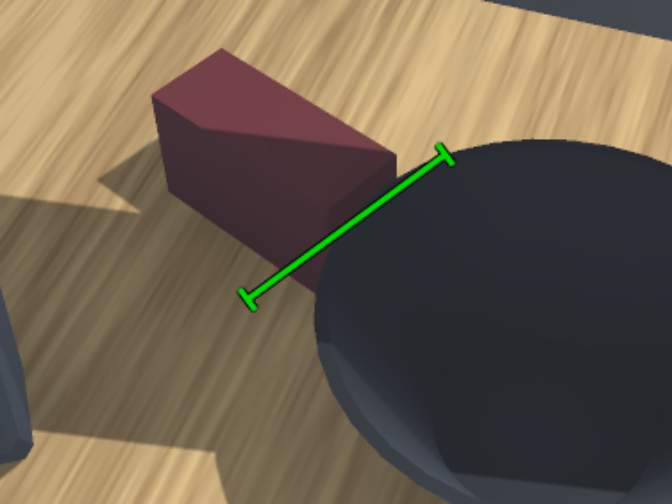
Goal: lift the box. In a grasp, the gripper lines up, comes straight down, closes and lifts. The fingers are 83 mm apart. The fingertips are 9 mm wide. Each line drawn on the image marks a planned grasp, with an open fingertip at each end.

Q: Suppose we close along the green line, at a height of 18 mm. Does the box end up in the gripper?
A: Yes.
